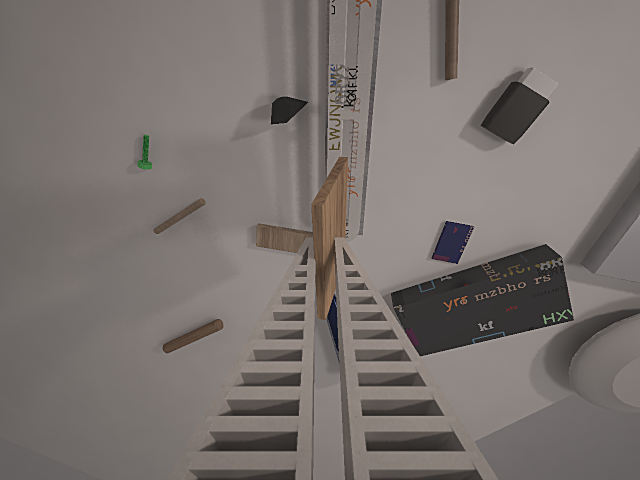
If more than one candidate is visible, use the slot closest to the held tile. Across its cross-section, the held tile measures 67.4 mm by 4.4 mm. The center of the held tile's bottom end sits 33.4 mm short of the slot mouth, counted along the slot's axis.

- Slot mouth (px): (345, 177)
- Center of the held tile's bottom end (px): (342, 214)
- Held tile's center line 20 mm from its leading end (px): (334, 234)
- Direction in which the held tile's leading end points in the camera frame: [0.27, -0.59, 0.76]
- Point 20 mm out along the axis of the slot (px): (343, 186)
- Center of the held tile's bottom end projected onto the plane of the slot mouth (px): (345, 195)
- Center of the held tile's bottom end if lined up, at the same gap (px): (342, 194)
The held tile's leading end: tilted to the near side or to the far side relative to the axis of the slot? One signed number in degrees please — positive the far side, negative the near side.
-11
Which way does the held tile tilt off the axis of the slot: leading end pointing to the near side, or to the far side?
Near side
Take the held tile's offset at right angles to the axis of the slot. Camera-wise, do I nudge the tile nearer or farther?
nearer
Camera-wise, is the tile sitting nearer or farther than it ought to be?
farther
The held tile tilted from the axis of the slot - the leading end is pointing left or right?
Right
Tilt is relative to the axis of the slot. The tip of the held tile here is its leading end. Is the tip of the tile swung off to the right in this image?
Yes.
